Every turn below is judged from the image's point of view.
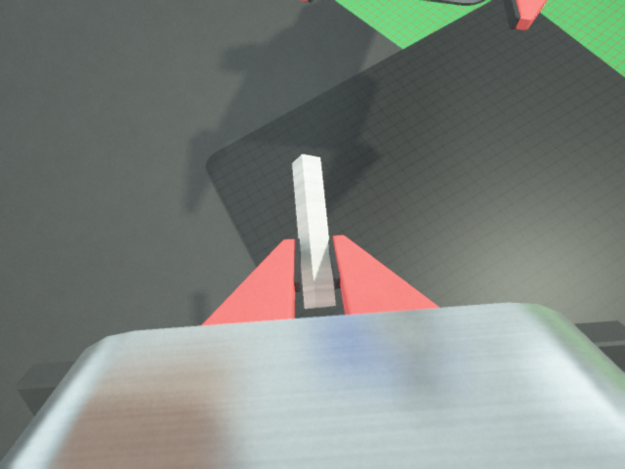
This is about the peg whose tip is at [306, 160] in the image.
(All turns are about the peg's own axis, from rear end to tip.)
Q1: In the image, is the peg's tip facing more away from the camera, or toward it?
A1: Away
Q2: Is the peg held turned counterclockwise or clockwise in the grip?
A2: Clockwise
